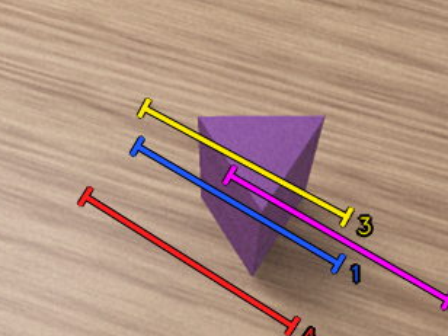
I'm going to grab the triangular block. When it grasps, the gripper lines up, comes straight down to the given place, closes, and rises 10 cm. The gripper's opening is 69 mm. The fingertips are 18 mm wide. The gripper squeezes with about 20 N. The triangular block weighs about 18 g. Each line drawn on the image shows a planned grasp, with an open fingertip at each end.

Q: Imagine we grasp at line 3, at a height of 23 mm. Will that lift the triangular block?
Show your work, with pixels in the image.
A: Open fingertips: (144, 108) and (346, 216)
Way in: clear.
The fingers overlap it by 19 mm from their tips.
Width at the pads: 28 mm
Once gripped, the pads press on it head-on.
Weight: about 18 g
Center of mass: (256, 188), 5 mm horizontally from the middle of where it's gripped
The pads can hold that.
Answer: Yes.
